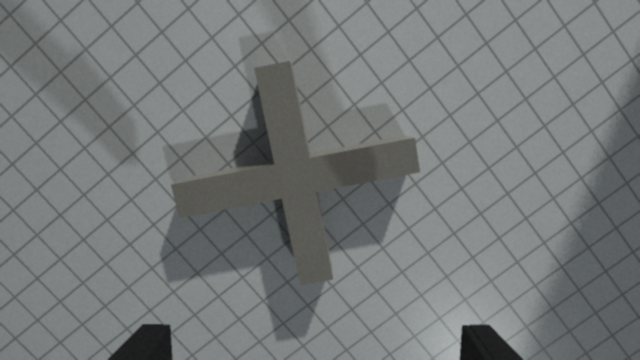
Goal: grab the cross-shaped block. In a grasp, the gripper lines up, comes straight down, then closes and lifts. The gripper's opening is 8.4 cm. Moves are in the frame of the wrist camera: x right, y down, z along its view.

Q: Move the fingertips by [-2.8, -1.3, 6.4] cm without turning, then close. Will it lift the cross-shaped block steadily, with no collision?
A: Yes

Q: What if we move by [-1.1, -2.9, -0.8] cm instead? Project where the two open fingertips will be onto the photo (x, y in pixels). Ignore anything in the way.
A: [120, 259] and [427, 260]
